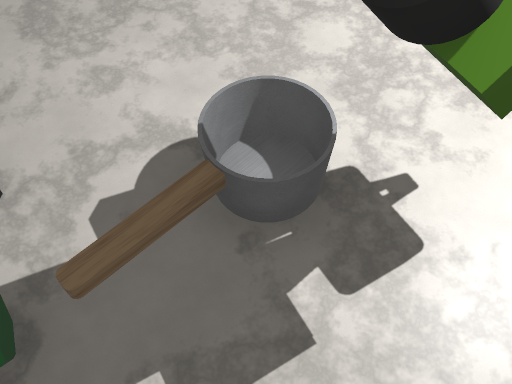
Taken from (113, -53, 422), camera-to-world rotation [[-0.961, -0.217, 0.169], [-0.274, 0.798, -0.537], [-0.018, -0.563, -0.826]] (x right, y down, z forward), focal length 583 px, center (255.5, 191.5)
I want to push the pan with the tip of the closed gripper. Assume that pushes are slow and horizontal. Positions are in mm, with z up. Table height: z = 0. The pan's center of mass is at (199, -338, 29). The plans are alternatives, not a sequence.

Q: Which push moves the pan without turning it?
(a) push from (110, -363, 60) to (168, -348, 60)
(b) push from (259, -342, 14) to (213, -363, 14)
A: (a)
